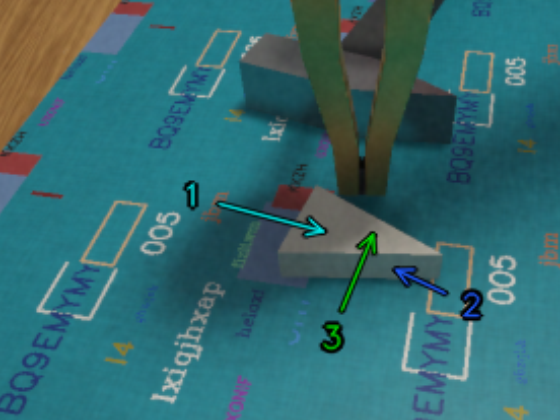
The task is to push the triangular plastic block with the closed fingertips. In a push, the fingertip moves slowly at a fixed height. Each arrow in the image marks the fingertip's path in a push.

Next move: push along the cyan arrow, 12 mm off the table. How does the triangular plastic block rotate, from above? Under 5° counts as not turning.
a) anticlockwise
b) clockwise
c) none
c

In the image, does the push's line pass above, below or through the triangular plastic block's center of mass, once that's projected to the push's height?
Through it

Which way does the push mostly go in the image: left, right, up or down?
right

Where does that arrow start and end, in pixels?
From [218, 203] to [323, 231]
